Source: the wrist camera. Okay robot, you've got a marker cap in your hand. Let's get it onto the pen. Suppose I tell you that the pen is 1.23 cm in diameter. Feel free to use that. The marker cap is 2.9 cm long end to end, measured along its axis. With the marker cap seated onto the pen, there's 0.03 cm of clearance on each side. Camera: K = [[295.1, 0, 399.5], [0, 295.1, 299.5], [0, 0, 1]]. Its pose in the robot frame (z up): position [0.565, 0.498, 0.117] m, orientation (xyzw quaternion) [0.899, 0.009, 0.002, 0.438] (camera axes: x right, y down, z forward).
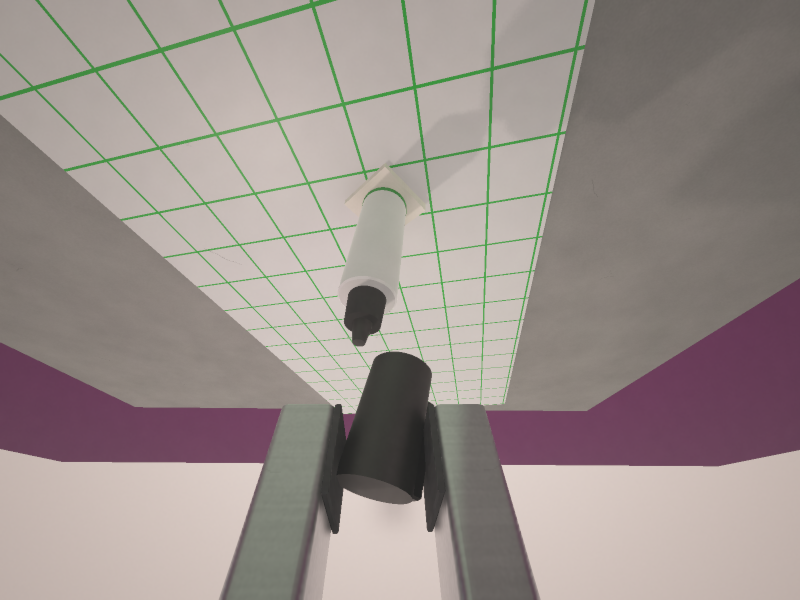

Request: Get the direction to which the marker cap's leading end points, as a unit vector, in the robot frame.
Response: [0.21, -0.14, -0.97]
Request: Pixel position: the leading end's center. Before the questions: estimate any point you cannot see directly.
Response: (402, 369)
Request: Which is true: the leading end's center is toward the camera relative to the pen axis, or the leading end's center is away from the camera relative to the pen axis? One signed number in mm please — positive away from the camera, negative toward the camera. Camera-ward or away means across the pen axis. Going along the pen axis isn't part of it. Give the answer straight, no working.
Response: 1.0
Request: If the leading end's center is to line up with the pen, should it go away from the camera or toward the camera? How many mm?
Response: 1.0 mm toward
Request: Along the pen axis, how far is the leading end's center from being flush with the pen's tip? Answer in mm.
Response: 6.1 mm
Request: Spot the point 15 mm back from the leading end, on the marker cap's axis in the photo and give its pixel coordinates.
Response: (388, 423)
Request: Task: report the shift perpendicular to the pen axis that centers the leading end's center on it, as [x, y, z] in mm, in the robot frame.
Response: [-12.6, 2.2, -1.0]
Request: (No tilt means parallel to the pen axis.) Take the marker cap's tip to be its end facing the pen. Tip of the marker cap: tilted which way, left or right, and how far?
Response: 9° to the right
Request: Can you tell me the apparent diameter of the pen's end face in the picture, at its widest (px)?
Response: 13
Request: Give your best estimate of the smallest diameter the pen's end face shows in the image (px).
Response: 7
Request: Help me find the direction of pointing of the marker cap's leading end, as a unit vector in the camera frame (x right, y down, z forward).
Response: [0.21, -0.67, 0.71]
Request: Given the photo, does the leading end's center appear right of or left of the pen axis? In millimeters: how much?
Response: 12.8 mm right
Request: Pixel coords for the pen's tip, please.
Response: (358, 343)
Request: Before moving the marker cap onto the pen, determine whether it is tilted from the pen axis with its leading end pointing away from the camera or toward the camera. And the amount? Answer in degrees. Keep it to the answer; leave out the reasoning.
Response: 3° away
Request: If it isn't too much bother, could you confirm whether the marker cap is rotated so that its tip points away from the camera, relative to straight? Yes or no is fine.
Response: Yes
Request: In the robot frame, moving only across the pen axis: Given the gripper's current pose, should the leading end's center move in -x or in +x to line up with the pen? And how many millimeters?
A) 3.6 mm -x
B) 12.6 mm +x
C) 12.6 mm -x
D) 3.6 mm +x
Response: C
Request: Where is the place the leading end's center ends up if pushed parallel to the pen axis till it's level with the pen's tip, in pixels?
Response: (403, 350)
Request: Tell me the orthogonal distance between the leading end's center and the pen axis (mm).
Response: 12.8
